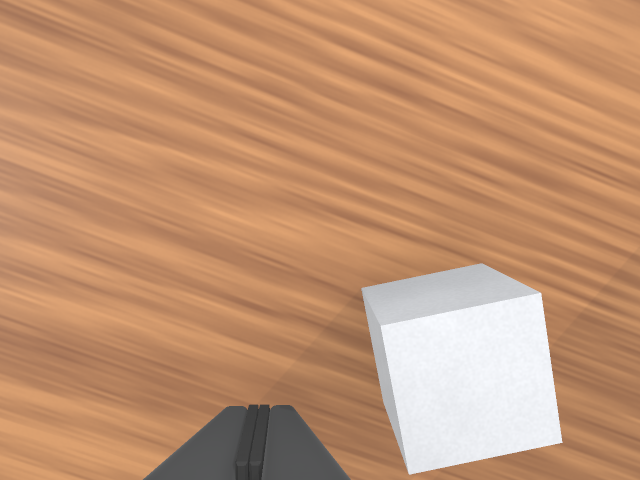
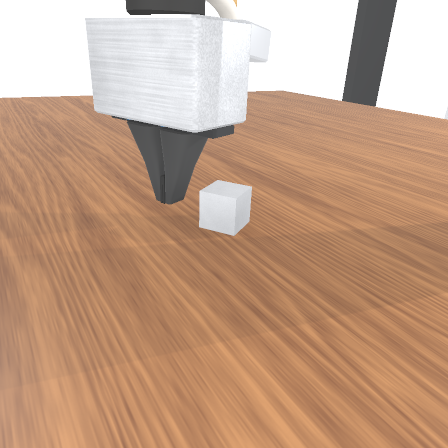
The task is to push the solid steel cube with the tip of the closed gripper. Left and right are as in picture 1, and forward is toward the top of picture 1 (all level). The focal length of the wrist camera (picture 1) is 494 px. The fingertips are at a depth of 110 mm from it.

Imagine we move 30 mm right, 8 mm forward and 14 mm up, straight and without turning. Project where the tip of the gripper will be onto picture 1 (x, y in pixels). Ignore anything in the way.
(408, 439)

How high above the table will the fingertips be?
29 mm

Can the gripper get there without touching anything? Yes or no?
No
